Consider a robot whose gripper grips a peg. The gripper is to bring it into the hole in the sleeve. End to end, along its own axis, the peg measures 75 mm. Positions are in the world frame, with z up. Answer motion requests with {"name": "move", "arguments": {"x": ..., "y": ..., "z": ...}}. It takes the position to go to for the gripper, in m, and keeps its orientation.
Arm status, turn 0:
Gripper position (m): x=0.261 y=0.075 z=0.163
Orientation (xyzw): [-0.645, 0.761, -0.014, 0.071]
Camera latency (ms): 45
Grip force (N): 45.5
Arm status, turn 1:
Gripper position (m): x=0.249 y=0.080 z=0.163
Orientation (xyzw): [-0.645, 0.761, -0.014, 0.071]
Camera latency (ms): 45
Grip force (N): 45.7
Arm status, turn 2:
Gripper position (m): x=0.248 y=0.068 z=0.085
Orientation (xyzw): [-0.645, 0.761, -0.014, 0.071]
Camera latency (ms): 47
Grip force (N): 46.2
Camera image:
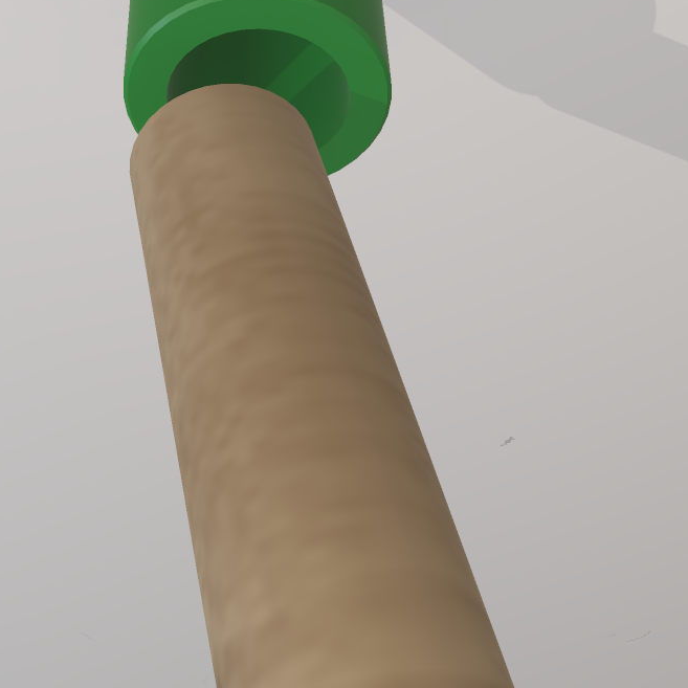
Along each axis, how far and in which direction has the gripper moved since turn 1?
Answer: x=-0.001 y=-0.012 z=-0.078

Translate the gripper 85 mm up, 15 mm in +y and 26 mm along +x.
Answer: {"name": "move", "arguments": {"x": 0.274, "y": 0.083, "z": 0.170}}

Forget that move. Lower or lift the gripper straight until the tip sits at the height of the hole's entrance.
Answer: {"name": "move", "arguments": {"x": 0.248, "y": 0.068, "z": 0.078}}
